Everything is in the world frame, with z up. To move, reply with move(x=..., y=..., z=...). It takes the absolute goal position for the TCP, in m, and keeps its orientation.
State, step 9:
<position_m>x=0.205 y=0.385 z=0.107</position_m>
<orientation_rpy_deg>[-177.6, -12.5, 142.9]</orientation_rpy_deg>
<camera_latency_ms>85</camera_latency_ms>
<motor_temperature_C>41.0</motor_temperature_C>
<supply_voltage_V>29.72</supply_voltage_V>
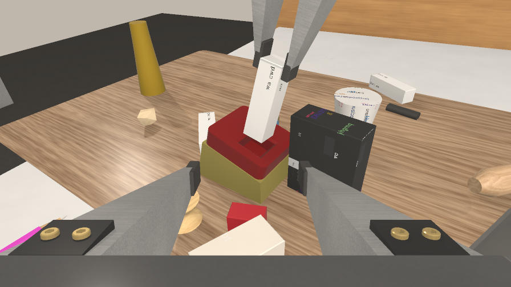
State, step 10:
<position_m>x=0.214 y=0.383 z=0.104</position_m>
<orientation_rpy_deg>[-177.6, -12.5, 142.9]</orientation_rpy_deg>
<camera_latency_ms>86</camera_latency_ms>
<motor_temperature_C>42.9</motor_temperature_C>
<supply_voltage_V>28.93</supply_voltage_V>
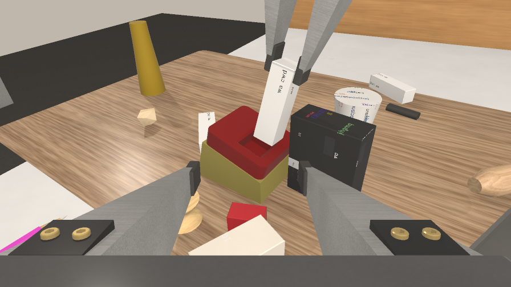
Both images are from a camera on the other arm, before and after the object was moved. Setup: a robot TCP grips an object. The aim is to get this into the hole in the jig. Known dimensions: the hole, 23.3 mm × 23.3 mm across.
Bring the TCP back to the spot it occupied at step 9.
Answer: move(x=0.205, y=0.385, z=0.107)
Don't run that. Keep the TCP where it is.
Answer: move(x=0.214, y=0.383, z=0.104)
